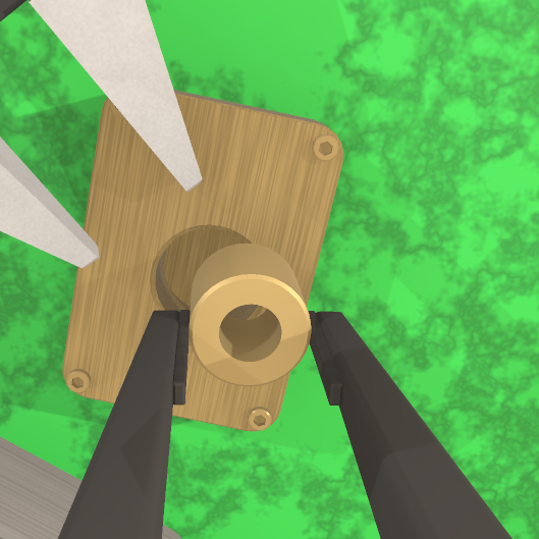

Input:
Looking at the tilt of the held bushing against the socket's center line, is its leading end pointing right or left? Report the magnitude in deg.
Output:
Left, 4°

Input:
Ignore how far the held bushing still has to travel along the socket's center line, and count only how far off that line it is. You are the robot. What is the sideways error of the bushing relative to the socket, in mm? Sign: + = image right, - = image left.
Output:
+10.0 mm

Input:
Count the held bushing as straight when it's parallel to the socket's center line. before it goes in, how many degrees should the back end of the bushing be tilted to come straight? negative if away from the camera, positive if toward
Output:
+3°

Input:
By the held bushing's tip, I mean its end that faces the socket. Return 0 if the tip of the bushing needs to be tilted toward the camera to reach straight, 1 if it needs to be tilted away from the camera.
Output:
1

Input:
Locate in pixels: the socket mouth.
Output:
(209, 283)

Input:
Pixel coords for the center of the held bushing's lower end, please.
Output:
(244, 294)

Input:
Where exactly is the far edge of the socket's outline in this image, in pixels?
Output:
(201, 333)

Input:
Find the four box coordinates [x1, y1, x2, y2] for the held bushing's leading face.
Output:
[191, 243, 297, 343]

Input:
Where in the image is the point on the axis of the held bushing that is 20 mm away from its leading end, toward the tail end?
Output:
(249, 324)

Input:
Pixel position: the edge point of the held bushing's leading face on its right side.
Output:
(297, 301)

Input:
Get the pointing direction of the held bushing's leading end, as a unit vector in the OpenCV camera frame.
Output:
[-0.03, -0.33, 0.94]

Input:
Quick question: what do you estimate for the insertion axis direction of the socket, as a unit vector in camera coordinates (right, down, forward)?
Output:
[0.04, -0.27, 0.96]

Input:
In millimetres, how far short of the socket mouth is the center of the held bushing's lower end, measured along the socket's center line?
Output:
10.2 mm

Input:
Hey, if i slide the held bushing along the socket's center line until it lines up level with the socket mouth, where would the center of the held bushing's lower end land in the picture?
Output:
(245, 283)

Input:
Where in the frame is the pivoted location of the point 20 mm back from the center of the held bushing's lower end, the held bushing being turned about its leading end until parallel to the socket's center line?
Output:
(243, 320)
